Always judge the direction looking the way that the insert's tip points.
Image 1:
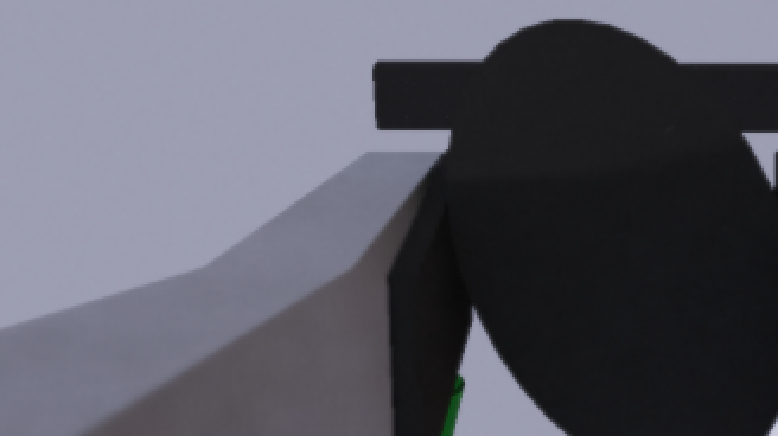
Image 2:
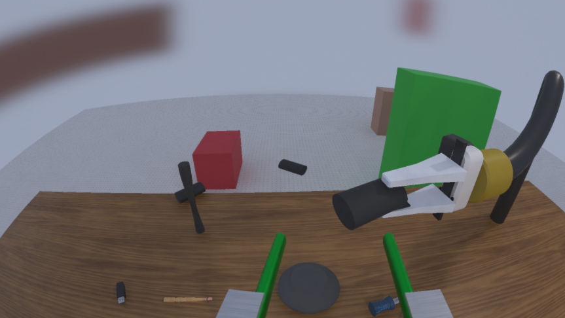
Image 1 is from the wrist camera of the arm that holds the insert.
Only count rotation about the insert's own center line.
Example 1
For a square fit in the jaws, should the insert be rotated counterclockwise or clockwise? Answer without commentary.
Clockwise
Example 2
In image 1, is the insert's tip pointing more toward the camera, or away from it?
Away
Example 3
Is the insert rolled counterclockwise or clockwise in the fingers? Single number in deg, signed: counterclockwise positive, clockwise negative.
25
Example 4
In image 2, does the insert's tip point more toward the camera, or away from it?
Toward
